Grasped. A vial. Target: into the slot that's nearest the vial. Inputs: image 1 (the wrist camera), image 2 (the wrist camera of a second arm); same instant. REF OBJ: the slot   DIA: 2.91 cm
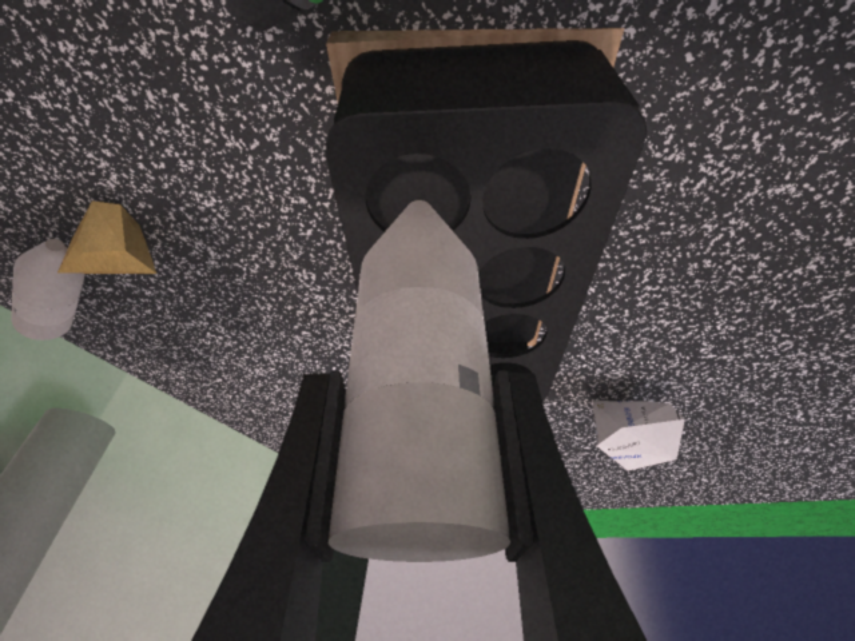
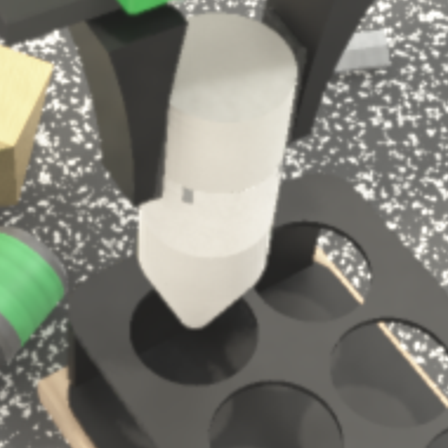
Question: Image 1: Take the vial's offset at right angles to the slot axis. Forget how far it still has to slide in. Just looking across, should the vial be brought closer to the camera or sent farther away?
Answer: farther away

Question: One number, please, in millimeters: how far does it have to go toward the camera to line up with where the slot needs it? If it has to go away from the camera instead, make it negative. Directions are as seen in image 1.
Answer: -1 mm

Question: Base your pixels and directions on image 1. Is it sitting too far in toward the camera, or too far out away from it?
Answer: Too far in toward the camera
